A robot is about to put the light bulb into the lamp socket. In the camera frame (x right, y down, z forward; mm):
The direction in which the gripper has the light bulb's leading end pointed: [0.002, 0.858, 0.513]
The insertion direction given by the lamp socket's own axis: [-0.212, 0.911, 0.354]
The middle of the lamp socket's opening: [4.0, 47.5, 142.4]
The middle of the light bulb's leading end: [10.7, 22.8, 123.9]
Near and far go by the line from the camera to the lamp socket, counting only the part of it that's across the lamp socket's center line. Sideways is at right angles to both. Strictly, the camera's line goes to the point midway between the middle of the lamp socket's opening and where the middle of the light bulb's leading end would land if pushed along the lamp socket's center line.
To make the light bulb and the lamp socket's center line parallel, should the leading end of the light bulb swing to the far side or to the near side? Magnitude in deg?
near side, 12.2°
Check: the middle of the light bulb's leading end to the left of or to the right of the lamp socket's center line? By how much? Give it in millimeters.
right, 2.0 mm
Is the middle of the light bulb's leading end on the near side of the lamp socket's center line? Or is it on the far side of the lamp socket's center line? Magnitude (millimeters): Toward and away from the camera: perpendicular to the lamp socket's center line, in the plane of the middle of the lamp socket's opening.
near side, 8.1 mm
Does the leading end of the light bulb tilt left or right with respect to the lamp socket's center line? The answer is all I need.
right
